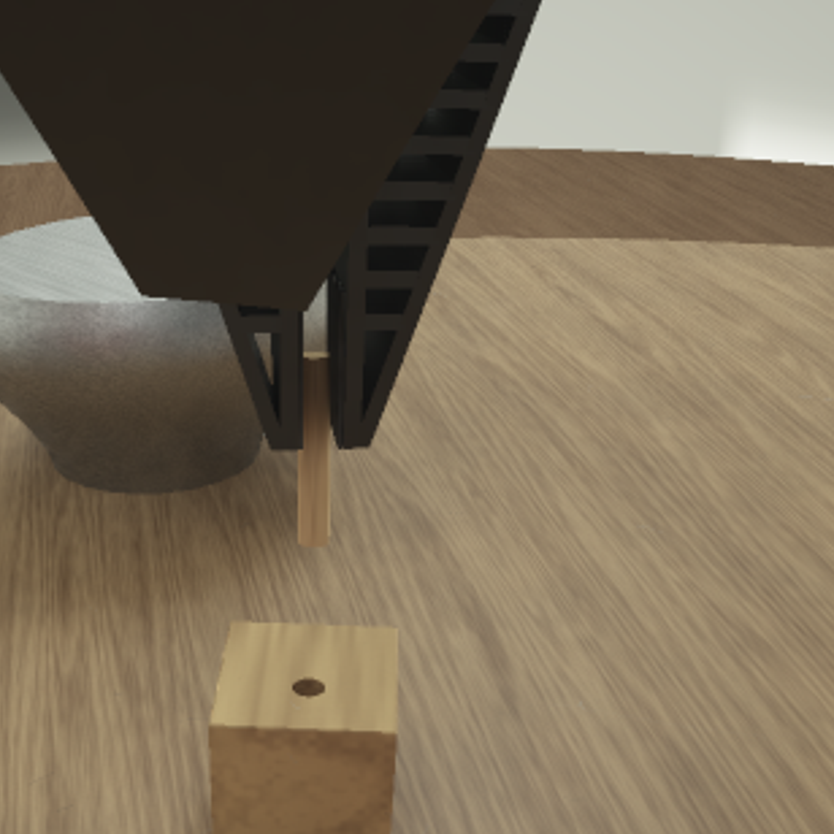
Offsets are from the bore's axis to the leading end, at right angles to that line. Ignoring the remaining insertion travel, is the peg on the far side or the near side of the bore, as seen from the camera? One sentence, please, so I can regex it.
It is on the near side.
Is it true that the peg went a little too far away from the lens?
No
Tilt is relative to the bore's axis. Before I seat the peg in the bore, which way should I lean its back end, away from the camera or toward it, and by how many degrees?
Toward the camera, by 7 degrees.
